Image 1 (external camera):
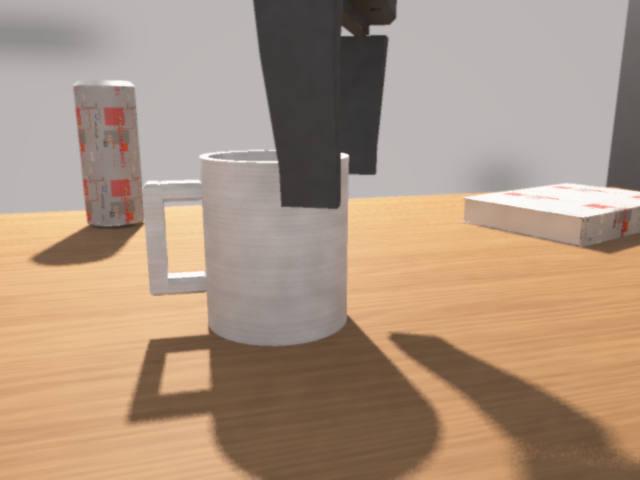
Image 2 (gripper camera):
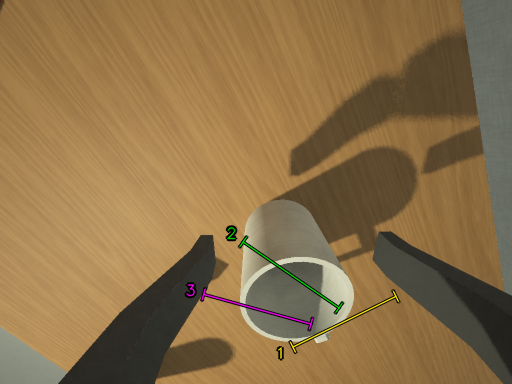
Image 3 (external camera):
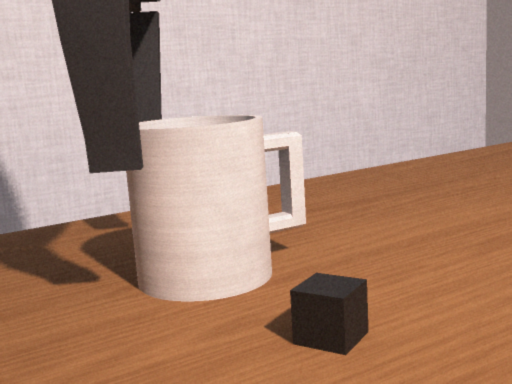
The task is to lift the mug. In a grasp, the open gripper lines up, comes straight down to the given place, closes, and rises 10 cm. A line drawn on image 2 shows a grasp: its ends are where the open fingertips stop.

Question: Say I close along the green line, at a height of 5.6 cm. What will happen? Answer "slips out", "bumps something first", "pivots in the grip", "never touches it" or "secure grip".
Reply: secure grip
